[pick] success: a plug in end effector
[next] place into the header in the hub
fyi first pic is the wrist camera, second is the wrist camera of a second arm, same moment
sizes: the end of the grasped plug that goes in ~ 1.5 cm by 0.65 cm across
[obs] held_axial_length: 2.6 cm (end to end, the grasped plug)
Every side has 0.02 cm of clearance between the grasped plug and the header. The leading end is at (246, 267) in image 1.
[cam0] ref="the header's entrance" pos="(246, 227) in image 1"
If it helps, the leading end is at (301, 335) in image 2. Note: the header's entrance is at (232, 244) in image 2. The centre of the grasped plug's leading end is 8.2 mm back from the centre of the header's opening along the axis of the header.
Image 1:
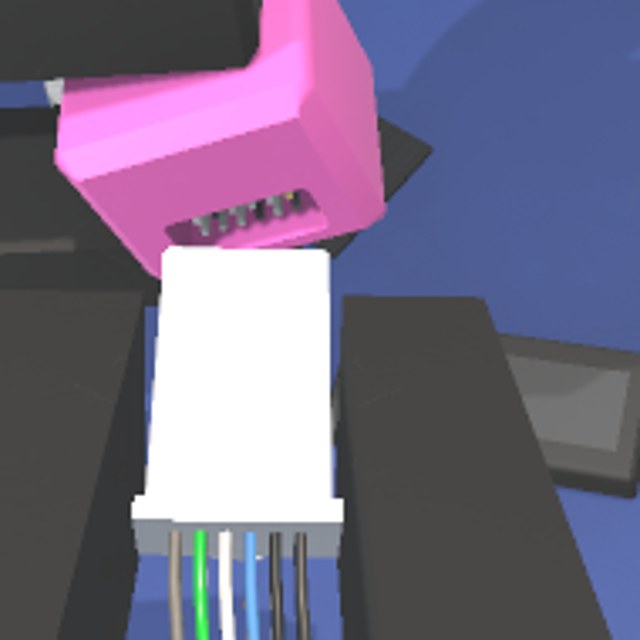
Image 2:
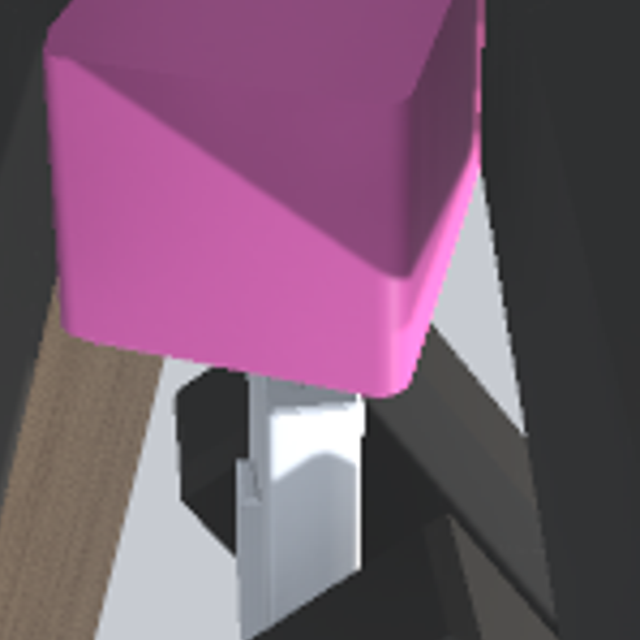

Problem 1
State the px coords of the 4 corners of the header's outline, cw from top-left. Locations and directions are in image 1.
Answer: (160, 227), (306, 187), (331, 227), (191, 264)

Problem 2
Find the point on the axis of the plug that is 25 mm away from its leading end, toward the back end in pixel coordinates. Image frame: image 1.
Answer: (238, 521)

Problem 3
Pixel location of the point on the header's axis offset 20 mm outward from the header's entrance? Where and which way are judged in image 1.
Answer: (248, 404)

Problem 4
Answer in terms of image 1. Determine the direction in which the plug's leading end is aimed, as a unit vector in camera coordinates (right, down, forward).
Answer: [0.00, -0.78, 0.62]

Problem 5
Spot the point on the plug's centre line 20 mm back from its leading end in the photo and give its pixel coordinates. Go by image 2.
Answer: (302, 562)

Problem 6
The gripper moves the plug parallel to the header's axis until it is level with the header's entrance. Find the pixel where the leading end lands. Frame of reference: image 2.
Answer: (299, 239)

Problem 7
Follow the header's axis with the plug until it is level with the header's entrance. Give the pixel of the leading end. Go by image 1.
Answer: (245, 198)

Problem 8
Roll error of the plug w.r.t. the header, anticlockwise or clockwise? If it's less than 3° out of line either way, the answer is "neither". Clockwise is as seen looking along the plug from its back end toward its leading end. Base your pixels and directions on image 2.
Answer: clockwise

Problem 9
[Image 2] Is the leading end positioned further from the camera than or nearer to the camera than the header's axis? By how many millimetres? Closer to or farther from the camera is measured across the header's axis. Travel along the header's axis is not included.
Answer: further, 0.3 mm

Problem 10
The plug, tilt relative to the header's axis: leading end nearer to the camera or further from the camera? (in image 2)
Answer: further

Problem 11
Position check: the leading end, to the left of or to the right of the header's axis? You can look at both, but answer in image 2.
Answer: right

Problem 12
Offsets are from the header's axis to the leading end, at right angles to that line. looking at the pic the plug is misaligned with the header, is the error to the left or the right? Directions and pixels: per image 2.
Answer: to the right
